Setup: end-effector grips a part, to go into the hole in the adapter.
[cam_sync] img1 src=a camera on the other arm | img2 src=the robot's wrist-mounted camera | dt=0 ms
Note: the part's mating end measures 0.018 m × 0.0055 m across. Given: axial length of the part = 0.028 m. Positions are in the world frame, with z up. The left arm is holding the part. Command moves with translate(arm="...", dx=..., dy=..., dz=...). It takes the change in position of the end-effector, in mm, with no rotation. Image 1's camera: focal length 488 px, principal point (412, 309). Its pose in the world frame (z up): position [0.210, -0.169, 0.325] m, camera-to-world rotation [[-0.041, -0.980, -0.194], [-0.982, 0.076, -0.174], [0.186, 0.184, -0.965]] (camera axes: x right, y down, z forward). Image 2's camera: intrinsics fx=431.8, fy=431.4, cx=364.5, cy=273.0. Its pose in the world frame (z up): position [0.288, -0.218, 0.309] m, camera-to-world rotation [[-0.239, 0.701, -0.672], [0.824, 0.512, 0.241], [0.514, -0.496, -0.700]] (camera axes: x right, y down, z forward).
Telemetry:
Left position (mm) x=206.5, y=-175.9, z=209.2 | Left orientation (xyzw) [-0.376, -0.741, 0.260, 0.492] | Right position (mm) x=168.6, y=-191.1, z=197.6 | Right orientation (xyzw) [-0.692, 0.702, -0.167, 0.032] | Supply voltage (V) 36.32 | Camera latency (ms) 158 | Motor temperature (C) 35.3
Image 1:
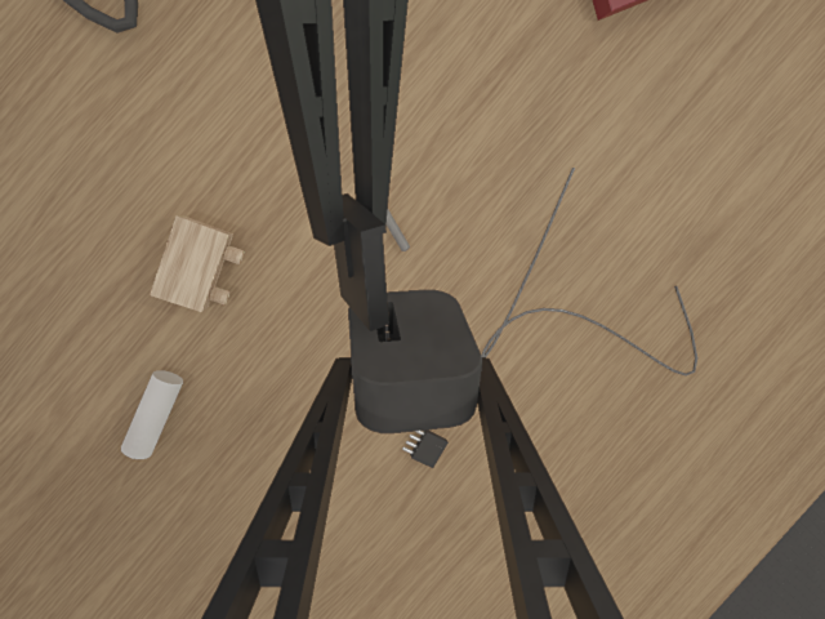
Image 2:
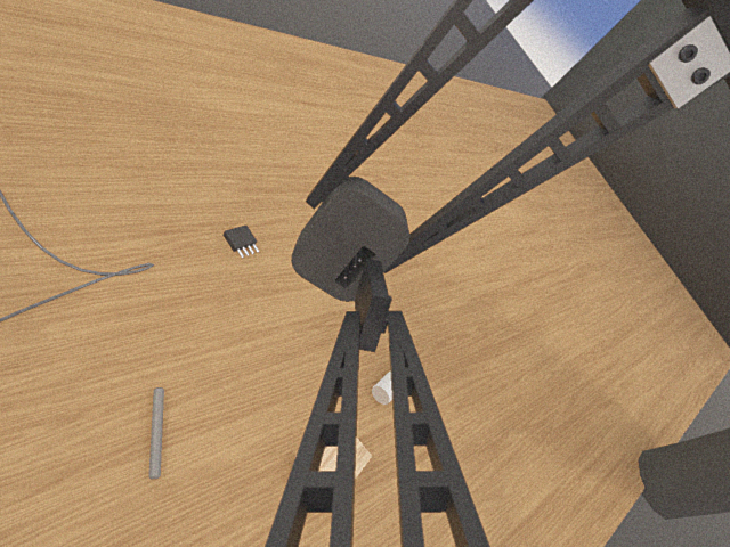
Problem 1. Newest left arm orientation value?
[-0.376, -0.741, 0.260, 0.492]

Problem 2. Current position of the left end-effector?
x=206.5, y=-175.9, z=209.2
